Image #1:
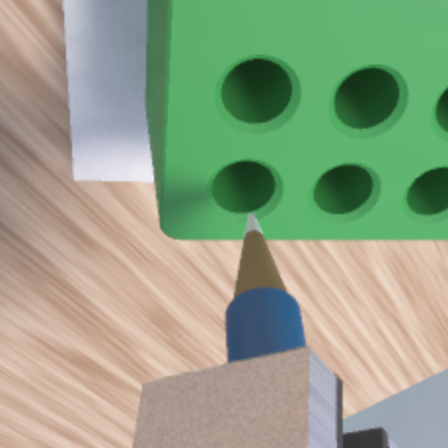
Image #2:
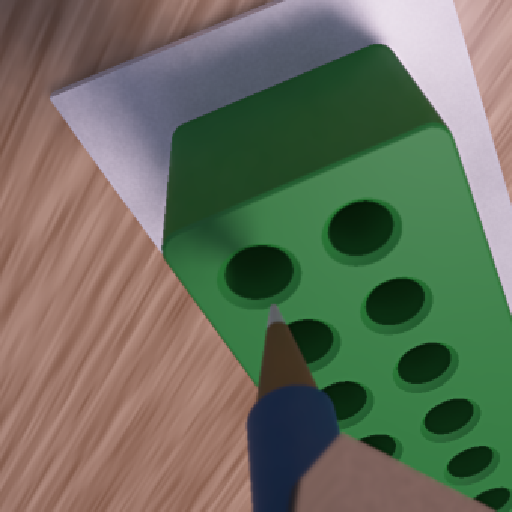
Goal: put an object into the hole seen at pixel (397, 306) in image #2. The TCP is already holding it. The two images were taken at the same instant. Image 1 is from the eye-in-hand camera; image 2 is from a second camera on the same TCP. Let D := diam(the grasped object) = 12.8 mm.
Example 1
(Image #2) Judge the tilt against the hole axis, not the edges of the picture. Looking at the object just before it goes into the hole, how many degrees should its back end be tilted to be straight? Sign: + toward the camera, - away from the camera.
-6°
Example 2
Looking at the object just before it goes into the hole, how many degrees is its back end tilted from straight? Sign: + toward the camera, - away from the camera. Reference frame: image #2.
+6°
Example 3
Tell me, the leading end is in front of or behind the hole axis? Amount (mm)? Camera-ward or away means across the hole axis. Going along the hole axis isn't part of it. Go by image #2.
in front, 18.9 mm
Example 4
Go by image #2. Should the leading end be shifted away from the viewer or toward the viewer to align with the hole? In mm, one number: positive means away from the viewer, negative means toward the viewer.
18.9
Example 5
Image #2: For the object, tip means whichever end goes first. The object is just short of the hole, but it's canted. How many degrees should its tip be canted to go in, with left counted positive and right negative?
-2°
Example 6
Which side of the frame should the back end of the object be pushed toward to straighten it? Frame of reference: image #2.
Left
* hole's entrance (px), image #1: (368, 103)
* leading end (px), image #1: (251, 216)
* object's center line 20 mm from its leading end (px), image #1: (259, 282)
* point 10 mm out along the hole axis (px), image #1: (382, 130)
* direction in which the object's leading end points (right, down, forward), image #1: [-0.15, -0.68, 0.72]
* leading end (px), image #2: (273, 307)
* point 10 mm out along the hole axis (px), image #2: (409, 338)
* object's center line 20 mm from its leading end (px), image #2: (284, 379)
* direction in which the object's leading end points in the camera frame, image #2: [-0.26, -0.40, 0.88]
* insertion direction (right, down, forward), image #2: [-0.25, -0.49, 0.83]
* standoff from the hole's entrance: 10.8 mm
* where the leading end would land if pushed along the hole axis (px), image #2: (268, 271)
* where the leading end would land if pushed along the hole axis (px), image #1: (242, 183)
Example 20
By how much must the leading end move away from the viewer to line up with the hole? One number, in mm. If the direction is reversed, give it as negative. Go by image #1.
-7.3
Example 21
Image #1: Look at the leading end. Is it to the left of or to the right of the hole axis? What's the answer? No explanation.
left
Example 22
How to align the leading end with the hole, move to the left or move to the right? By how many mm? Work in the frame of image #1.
right, 29.5 mm
